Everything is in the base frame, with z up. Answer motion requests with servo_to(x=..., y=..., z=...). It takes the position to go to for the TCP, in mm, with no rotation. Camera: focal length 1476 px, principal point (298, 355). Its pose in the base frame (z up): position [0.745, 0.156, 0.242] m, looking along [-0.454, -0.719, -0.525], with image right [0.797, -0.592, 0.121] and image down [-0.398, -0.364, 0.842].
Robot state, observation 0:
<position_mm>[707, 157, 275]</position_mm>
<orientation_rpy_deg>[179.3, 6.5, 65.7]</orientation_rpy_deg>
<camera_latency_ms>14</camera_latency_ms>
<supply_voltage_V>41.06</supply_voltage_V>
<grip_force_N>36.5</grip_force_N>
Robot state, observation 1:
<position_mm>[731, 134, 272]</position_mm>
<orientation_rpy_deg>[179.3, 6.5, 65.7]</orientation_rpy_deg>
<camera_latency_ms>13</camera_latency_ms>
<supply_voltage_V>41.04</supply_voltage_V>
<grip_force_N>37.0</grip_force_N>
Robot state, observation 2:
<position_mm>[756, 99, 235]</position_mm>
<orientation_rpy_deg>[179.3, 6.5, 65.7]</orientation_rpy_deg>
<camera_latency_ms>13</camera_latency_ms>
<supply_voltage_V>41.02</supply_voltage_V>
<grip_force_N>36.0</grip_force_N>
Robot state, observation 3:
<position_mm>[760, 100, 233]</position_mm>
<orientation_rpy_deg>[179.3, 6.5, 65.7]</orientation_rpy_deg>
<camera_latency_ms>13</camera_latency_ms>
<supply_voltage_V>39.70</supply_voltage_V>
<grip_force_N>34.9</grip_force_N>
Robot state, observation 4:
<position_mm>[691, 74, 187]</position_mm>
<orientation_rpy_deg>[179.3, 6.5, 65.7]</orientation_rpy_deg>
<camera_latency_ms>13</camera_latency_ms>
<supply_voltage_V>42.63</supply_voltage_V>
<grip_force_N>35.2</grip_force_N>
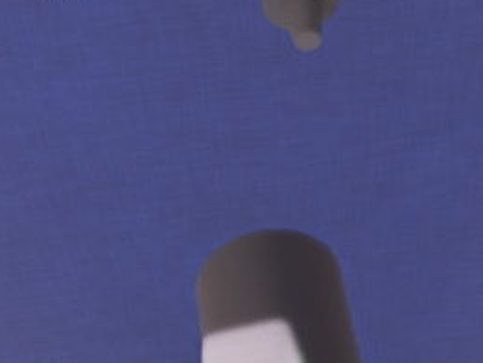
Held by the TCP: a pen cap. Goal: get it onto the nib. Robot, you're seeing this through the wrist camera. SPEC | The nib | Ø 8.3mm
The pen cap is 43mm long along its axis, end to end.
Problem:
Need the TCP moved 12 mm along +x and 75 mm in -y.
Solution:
servo_to(x=703, y=-1, z=187)

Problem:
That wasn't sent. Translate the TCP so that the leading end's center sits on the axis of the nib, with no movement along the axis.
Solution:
servo_to(x=697, y=71, z=187)

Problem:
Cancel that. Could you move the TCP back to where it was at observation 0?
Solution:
servo_to(x=707, y=157, z=275)
